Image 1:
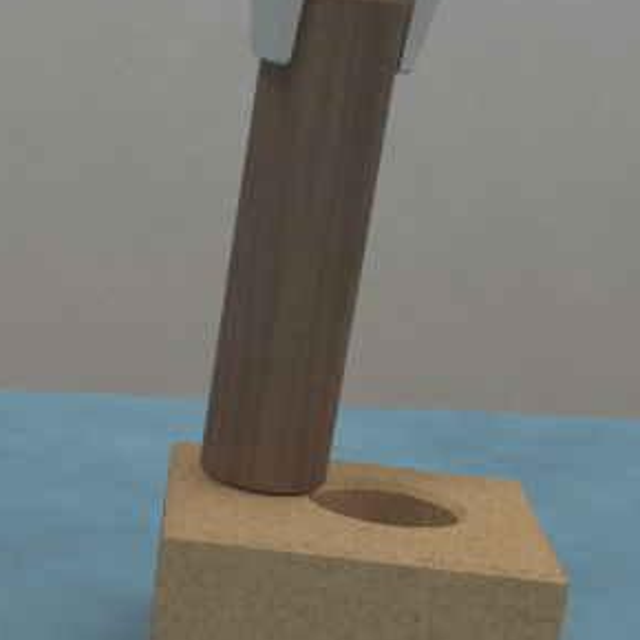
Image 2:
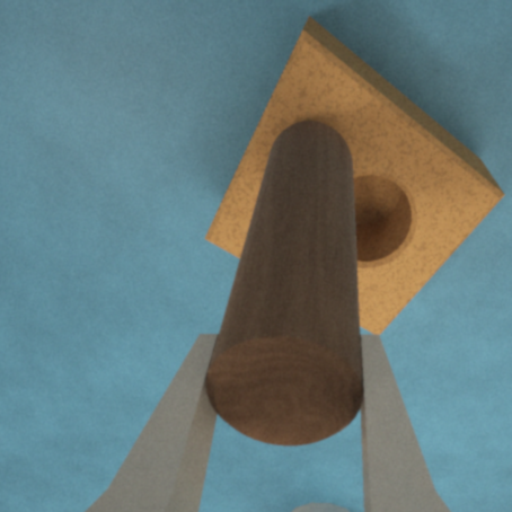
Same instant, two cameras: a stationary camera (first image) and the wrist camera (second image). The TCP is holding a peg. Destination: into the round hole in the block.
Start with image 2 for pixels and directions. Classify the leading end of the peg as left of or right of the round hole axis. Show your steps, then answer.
Leading end at [311, 166], round hole at [368, 223]
Gap along the axis ≈ 0.9 mm
Pushed straight in, it lands at [311, 165]
Its miss has a component of 56.0 px left
Scale that way ≈ 2.59 px/mm
Offset = 56.0 / 2.59 = 21.6 mm
Answer: Left

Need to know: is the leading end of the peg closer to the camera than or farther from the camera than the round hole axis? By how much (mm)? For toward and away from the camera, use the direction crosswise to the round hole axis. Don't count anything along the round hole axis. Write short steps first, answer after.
Image 2: leading end at [311, 166], round hole at [368, 223]
Image 1: leading end at [261, 477], round hole at [387, 502]
Let g be the gap along the axis, d the offset away from image 2's camera, and s the offset to the right in image 2
s ≈ -21.6 mm
In image 2 it looks -22.5 mm out along the axis: 0.4 g + 0.91 d + 0.12 s = -22.5
In image 1 it looks 1.5 mm out along the axis: 0.96 g - 0.2 d + 0.17 s = 1.5
Solving: g = 0.8 mm, d = -22.2 mm
Answer: 22.2 mm closer

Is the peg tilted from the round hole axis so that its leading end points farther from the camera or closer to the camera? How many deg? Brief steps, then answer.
If it were straight, the peg would be seen about 18° from end-on
It's seen about 21° from end-on
Its rear end leans 21 - 18 = 3° farther from the camera, so its leading end points closer to the camera
Answer: 3° closer
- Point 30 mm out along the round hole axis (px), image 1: [405, 381]
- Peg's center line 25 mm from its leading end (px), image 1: [277, 378]
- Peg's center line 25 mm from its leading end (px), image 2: [307, 195]
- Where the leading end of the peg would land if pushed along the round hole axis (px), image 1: [261, 481]
